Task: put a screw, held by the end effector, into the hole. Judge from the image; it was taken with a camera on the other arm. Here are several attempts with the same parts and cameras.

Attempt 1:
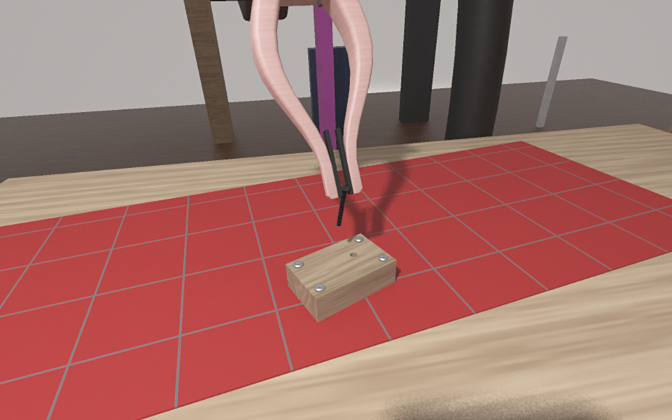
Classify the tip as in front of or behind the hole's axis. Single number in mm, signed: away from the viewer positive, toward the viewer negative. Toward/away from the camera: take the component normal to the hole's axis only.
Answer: -0.3
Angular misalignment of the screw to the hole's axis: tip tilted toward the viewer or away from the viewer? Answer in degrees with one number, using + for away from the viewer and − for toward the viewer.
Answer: -8

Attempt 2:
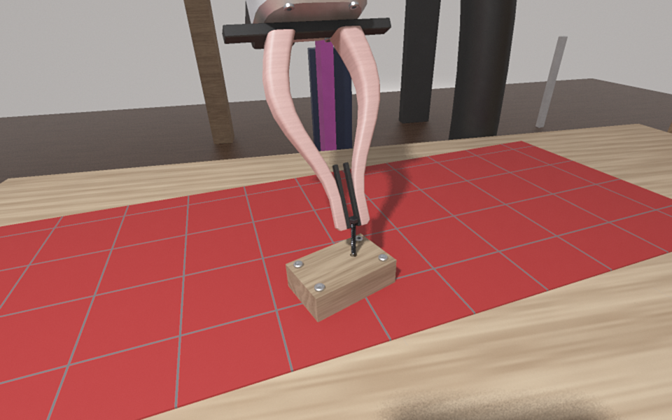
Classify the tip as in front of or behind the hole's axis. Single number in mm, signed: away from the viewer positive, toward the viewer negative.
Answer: 0.0
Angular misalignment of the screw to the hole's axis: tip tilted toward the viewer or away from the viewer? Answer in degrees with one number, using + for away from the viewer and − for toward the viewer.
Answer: 0

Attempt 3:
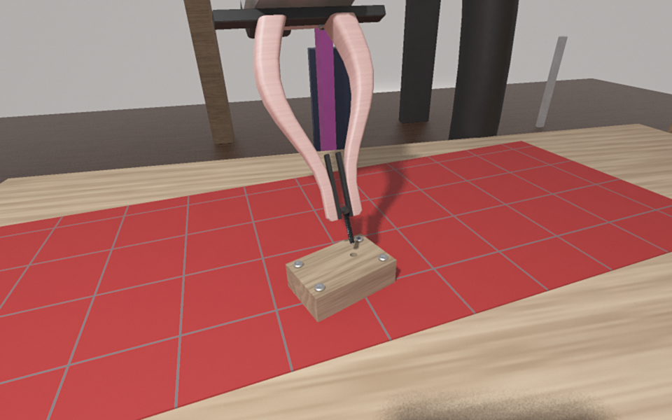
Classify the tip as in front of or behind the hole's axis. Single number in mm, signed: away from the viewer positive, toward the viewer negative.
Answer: 1.3
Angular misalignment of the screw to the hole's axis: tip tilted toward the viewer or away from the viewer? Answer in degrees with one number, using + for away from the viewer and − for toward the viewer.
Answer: 2

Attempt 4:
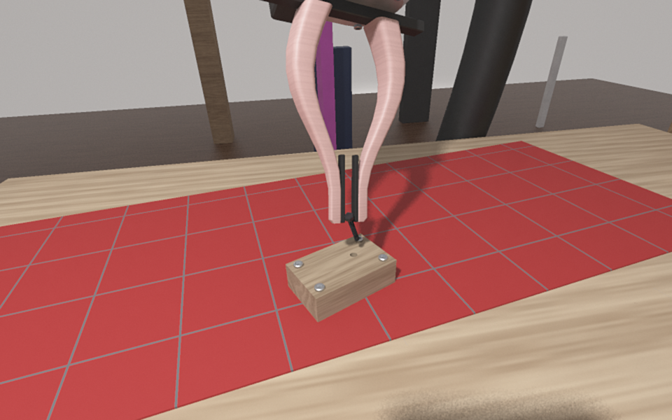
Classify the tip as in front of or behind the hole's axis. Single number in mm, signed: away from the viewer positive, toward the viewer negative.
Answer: 2.6
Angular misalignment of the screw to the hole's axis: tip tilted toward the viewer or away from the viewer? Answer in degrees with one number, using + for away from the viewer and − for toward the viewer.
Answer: 23

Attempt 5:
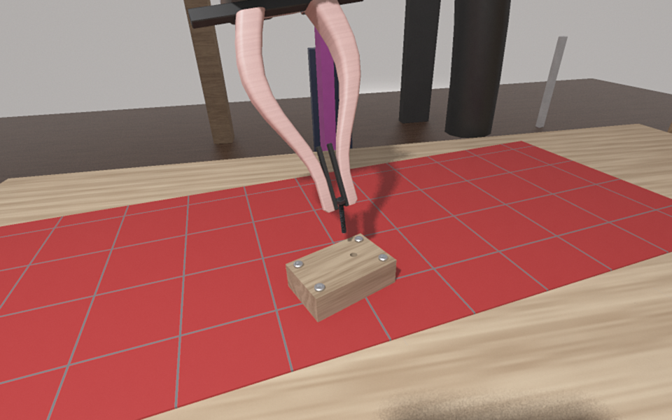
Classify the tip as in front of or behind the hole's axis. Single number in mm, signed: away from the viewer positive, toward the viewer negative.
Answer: 7.3
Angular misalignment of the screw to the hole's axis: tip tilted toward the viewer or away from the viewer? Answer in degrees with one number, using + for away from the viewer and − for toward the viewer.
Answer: 6

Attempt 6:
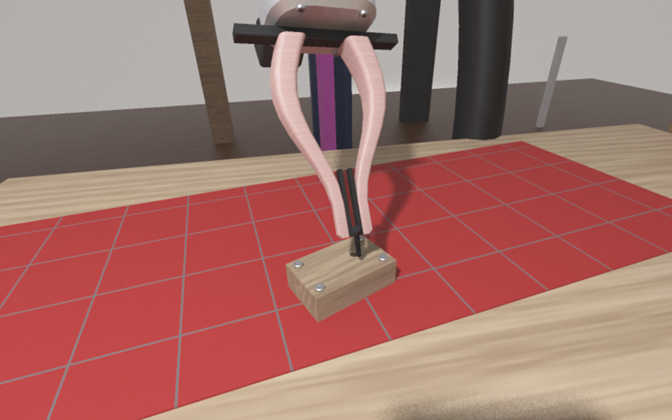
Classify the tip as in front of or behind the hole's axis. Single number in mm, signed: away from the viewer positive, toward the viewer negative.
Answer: -6.9
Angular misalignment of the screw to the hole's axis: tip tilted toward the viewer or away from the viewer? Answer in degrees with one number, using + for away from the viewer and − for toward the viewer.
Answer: 18

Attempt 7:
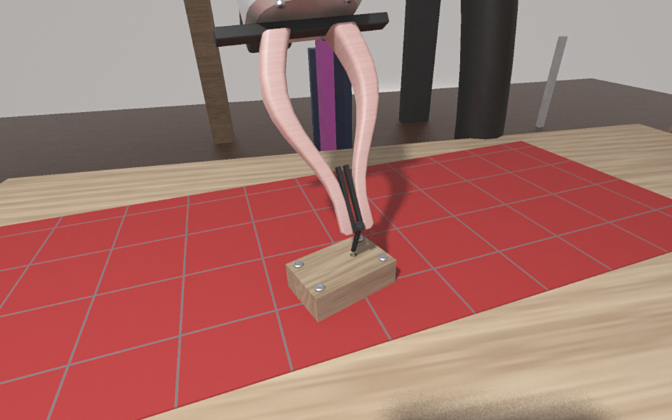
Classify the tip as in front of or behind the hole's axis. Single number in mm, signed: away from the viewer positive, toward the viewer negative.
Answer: -2.9
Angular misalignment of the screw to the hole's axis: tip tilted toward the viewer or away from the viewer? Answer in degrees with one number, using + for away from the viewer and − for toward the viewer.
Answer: 18

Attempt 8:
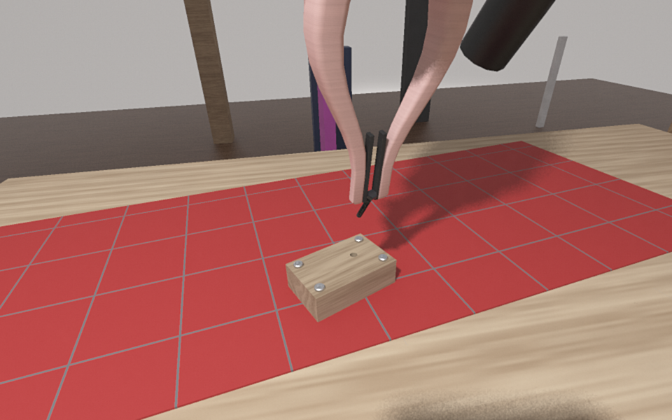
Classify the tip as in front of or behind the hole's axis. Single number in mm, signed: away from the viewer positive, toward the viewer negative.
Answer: -2.2
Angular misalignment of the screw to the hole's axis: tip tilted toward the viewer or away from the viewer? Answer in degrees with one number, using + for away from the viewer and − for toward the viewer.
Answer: 32
